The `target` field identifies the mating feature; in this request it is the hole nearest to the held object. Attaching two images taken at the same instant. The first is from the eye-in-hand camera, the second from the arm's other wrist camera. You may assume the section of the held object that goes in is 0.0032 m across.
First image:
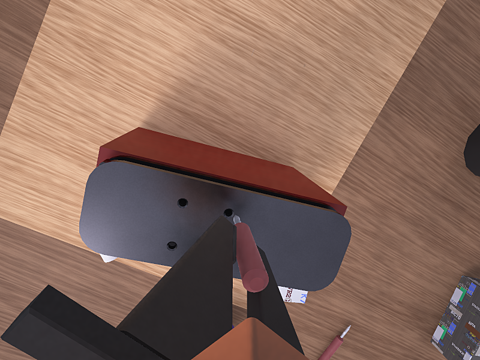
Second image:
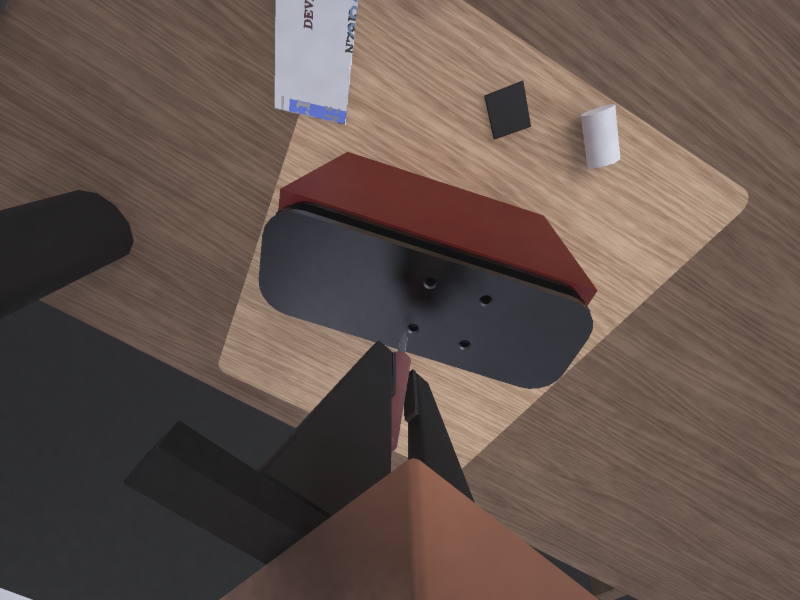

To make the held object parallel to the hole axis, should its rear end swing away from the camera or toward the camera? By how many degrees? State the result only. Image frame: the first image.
0°
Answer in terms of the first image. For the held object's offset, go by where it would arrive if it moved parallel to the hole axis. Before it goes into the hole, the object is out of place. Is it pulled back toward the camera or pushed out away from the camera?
Pushed out
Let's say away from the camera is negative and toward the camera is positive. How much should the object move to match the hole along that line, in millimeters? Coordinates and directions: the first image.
+0.9 mm
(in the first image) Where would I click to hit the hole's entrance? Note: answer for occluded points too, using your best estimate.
x=228, y=213
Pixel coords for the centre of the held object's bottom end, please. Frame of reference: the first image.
x=235, y=215
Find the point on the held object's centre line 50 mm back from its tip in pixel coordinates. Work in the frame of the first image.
x=251, y=267
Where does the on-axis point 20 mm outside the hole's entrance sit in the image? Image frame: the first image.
x=233, y=229
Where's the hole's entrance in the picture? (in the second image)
x=413, y=328
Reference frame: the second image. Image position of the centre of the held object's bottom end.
x=405, y=331
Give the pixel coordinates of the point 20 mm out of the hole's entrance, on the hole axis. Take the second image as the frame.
x=407, y=357
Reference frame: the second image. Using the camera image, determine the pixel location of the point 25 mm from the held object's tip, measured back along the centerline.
x=397, y=369
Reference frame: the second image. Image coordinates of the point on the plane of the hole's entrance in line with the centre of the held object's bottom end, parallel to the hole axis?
x=406, y=328
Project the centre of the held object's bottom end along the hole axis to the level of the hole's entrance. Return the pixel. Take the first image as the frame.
x=234, y=213
